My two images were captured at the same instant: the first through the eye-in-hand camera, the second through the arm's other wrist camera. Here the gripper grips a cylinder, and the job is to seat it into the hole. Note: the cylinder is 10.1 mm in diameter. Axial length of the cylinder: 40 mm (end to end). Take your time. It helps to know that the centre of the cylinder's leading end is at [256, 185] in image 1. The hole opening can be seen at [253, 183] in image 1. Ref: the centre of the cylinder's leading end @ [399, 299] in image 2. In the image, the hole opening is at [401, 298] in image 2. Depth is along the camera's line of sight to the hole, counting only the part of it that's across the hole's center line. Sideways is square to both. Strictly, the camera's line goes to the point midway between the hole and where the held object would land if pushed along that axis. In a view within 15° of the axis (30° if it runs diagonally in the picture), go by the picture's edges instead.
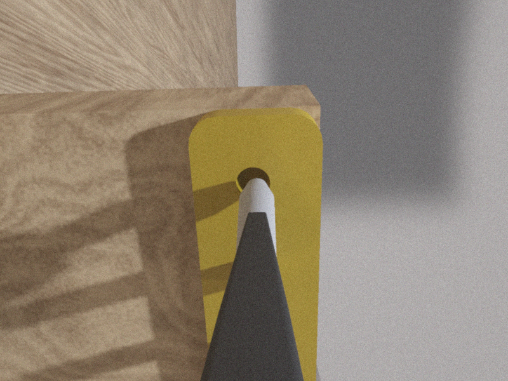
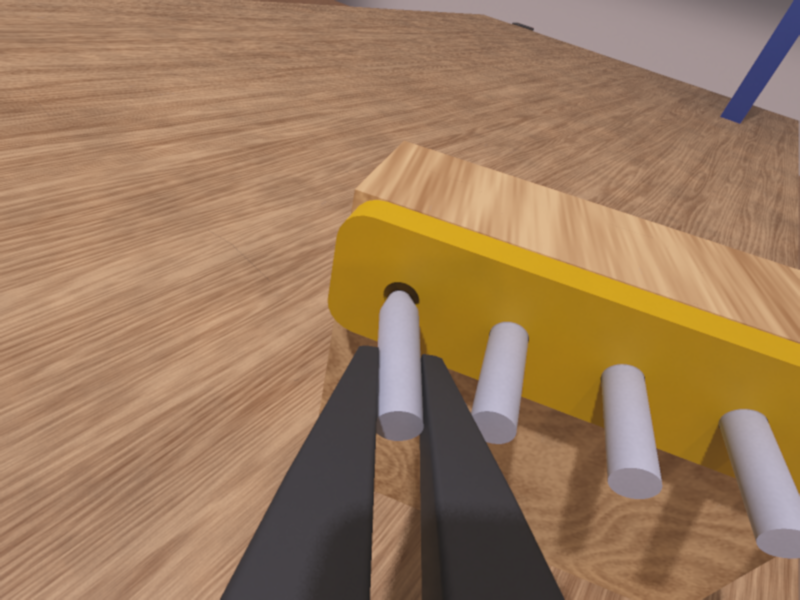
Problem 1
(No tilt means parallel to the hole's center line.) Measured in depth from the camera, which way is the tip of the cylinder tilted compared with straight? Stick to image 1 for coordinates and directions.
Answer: Toward the camera
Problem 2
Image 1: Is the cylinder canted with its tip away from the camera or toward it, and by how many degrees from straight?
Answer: Tip toward the camera, 18°
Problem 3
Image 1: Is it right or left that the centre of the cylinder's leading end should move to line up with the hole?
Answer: left
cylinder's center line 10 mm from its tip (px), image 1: [256, 208]
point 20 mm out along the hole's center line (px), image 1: [251, 211]
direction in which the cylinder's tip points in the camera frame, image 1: [0.00, -0.63, 0.77]
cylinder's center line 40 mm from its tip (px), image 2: [398, 425]
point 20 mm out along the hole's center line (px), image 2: [376, 343]
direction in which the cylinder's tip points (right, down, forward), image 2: [0.00, -0.63, 0.77]
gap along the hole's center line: 2.4 mm
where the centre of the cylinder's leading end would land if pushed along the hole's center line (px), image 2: [401, 294]
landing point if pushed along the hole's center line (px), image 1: [256, 183]
